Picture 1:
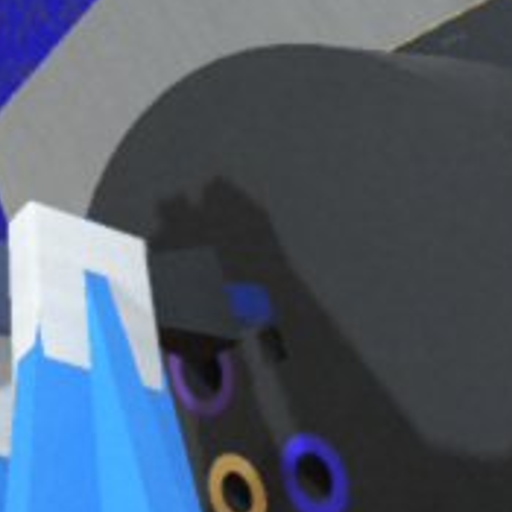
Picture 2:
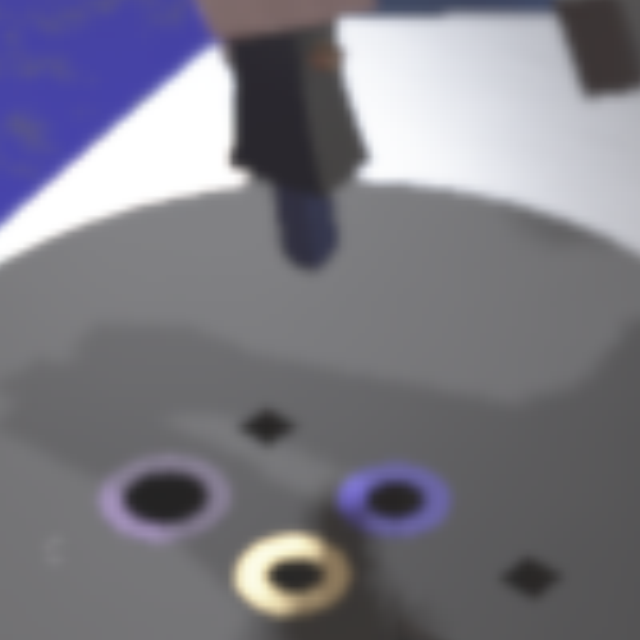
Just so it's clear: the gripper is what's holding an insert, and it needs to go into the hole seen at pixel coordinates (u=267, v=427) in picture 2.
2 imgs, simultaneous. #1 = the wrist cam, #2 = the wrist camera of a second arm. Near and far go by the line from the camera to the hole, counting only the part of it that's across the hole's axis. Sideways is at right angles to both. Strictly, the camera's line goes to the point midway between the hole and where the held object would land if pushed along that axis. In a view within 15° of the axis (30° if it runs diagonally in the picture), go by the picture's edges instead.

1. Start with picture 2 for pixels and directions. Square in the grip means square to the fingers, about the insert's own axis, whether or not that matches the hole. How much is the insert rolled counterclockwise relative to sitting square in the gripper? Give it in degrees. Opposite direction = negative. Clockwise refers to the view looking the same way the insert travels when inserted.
-8.6

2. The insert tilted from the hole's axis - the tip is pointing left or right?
right

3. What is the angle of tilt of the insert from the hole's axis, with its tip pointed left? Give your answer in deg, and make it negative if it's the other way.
-5.0

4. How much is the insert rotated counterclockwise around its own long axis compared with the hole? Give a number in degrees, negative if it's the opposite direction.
5.4

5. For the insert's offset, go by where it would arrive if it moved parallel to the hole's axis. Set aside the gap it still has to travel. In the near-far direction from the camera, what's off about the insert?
It's too far from the camera.

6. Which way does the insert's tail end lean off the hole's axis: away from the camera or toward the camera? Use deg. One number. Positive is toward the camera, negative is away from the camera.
-5.3

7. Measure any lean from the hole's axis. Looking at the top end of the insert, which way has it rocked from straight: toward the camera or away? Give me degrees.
Away from the camera, 5.3°
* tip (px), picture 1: (263, 308)
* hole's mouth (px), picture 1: (270, 346)
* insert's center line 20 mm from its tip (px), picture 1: (162, 300)
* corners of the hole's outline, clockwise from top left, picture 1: (254, 334), (276, 326), (287, 358), (264, 366)
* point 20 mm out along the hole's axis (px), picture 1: (183, 359)
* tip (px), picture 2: (312, 264)
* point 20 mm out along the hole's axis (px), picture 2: (259, 276)
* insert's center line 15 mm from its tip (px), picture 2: (295, 139)
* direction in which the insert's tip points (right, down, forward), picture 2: [0.08, 0.73, 0.68]
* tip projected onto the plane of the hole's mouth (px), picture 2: (316, 363)
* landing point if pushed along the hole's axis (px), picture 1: (320, 301)

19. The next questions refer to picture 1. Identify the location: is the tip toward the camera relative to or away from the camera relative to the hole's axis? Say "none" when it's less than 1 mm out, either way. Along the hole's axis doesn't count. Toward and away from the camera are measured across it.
toward

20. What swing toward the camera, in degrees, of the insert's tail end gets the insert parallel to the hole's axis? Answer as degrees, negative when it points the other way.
0.8

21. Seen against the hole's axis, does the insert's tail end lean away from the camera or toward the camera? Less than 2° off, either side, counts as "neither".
neither
